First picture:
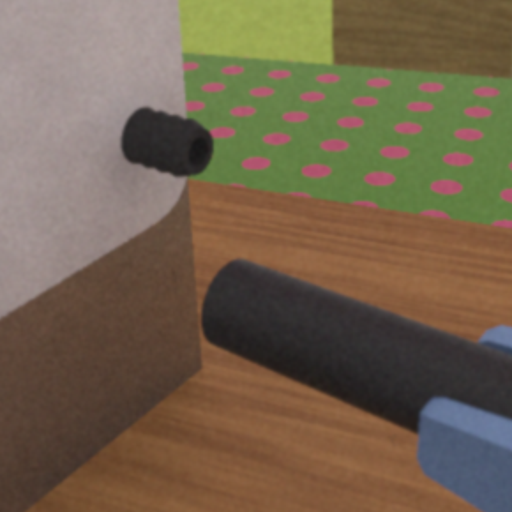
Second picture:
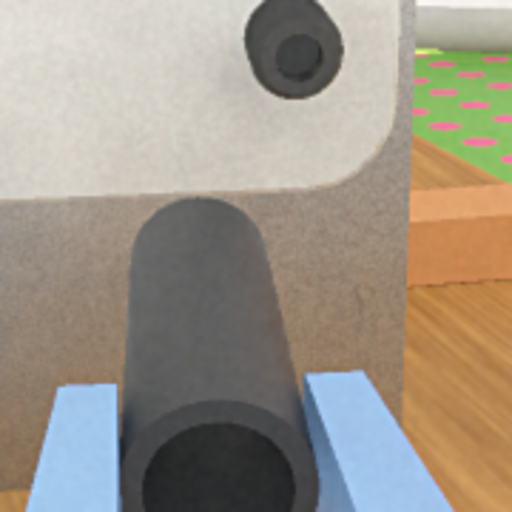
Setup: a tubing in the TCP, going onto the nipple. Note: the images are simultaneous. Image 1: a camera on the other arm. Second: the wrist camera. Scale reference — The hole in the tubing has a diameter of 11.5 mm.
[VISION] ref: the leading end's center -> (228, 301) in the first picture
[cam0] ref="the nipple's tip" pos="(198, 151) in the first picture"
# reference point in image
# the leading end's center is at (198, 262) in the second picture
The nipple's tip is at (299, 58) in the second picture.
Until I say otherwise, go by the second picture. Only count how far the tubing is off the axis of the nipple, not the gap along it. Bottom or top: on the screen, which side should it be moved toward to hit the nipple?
top

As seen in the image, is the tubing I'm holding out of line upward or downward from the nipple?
downward

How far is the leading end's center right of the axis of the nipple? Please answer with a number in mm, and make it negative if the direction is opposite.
-12
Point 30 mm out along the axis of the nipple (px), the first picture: (342, 193)
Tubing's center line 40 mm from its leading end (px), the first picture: (449, 389)
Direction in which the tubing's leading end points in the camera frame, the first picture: [-0.78, -0.18, 0.60]
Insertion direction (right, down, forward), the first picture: [-0.78, -0.18, 0.60]
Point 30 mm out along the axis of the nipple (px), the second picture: (329, 117)
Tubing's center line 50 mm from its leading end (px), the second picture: (217, 475)
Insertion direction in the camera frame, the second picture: [0.01, -0.40, 0.92]
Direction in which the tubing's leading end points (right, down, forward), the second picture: [0.01, -0.40, 0.92]
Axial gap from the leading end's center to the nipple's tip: 15 mm
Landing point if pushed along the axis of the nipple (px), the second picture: (195, 221)
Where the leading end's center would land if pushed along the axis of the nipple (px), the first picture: (160, 274)

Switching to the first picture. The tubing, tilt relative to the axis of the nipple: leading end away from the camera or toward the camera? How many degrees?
0 deg

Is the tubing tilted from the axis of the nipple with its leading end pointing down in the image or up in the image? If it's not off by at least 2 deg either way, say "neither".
neither

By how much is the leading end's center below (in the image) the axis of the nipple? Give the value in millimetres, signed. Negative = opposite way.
23
